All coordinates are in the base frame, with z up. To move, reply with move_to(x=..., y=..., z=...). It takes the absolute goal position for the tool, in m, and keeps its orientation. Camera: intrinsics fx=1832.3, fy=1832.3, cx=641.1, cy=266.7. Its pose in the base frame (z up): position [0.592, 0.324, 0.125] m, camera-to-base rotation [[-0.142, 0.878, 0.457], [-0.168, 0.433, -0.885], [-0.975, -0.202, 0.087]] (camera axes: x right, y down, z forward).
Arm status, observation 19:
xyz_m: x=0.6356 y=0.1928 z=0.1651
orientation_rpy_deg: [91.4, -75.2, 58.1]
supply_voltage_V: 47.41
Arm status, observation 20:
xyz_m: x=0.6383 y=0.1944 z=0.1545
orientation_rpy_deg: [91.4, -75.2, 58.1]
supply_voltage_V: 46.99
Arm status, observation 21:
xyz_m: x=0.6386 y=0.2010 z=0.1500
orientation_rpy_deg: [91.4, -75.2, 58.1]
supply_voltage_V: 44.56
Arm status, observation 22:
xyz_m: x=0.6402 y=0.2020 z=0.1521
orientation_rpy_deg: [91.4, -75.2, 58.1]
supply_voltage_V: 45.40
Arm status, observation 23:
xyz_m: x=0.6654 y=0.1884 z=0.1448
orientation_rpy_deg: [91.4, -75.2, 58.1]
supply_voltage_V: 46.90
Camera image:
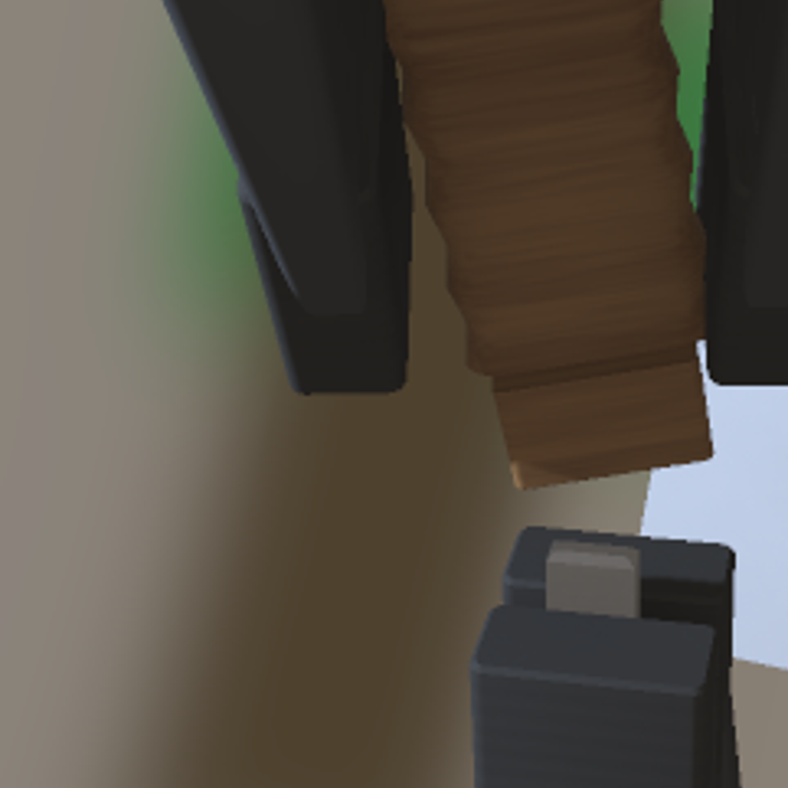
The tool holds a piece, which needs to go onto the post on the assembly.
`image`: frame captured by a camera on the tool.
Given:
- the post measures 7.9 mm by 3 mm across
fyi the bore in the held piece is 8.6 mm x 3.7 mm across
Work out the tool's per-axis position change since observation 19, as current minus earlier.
x=0.0298 y=-0.0044 z=-0.0203

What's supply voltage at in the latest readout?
46.90 V
